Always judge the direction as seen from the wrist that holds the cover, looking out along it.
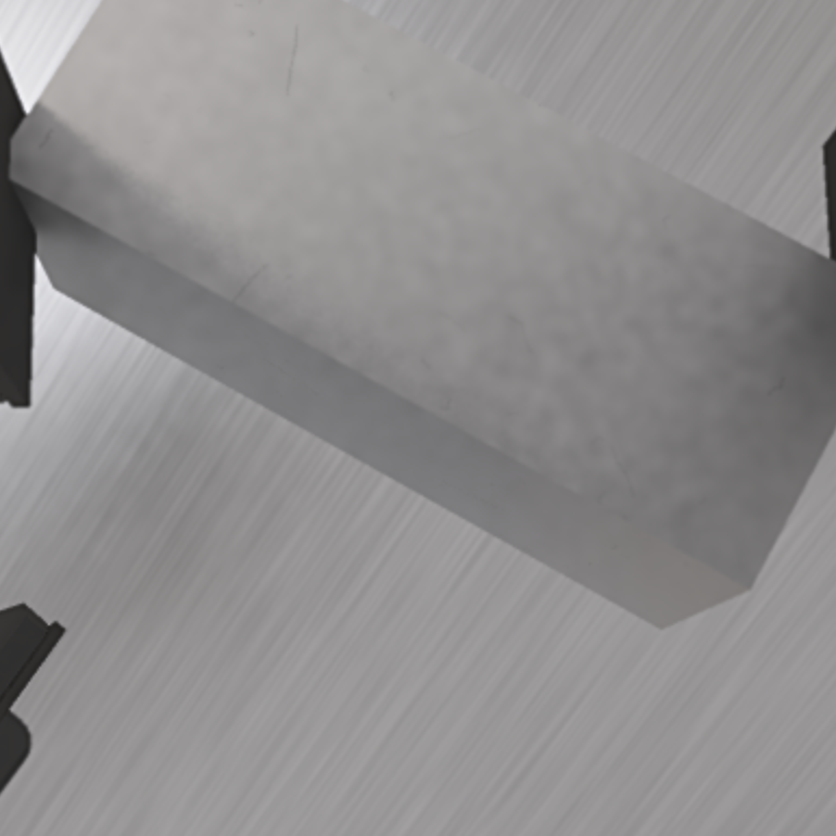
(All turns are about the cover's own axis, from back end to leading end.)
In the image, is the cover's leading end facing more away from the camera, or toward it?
away

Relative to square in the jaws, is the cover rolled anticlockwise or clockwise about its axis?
clockwise
